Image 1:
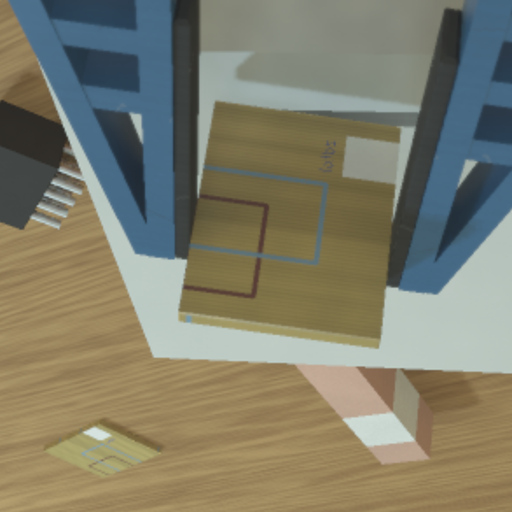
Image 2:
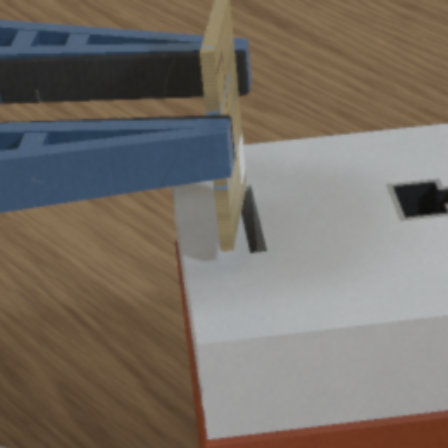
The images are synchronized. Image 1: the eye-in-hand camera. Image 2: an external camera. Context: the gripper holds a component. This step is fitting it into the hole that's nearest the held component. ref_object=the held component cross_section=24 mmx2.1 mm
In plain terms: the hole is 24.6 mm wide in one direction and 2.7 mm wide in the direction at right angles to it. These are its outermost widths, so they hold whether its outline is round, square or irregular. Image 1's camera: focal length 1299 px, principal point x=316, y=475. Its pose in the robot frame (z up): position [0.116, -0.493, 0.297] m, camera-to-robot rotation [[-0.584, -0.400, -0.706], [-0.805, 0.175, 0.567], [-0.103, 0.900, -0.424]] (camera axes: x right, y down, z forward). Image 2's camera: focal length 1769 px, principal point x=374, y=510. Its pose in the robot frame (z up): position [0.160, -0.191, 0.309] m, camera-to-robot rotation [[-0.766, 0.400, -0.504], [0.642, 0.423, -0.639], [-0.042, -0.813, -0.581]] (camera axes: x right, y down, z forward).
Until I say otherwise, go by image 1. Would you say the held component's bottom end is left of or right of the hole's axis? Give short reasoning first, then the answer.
Leading end at x=307, y=118, hole at x=344, y=118
Gap along the axis ≈ 2.6 mm
Pushed straight in, it lands at x=309, y=102
Its miss has a component of 36.1 px left
Scale that way ≈ 7.69 px/mm
Offset = 36.1 / 7.69 = 4.7 mm
Answer: left

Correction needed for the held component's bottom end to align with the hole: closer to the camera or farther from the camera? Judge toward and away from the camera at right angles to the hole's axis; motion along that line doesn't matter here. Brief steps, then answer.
Image 1: leading end at x=307, y=118, hole at x=344, y=118
Image 2: leading end at x=234, y=216, hole at x=250, y=218
Let g be the gap along the axis, d the offset away from image 1's camera, and s the offset to the right in image 1
s ≈ -4.7 mm
In image 1 it looks 0.6 mm out along the axis: 0.76 g + 0.65 d + 0.01 s = 0.6
In image 2 it looks -2.6 mm across the axis (right is positive): 0.99 d + 0.11 s = -2.6
Solving: g = 2.7 mm, d = -2.1 mm
Answer: farther

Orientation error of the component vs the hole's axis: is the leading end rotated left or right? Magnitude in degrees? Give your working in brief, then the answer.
Leading end at x=307, y=118
30 mm back along its center line: x=281, y=317
If it were straight, that would be at x=281, y=317
The difference has a component of 0.0 px left
At about 8.43 px/mm, that's 0.0 / 8.43 = 0.0 mm
Its rear end leans asin(0.0 / 30) = 0° that way
Answer: 0°

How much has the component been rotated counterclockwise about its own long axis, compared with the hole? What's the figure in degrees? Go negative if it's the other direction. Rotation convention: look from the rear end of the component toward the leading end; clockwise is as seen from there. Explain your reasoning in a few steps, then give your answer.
Across its leading end, its midline runs from x=215, y=104 to x=400, y=131
Matched to the hole, that would run from x=216, y=116 to x=401, y=120
So it's rolled about 10° clockwise
Answer: -10
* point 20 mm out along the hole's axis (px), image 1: x=329, y=244
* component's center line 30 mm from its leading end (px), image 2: x=216, y=33
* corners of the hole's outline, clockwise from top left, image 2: x=235, y=187, x=251, y=185, x=267, y=251, x=249, y=253
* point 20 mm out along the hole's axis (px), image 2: x=239, y=101
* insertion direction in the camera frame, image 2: [0.04, 0.81, 0.58]
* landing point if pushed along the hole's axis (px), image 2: x=235, y=231
